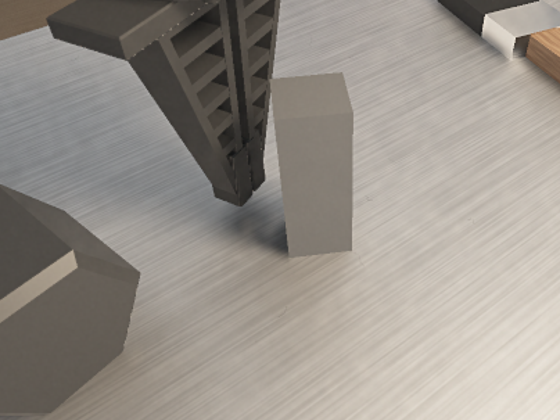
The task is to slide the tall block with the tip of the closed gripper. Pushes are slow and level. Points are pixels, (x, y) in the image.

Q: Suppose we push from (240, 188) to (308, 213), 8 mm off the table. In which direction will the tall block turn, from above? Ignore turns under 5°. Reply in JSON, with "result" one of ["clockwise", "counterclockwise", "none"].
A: {"result": "clockwise"}
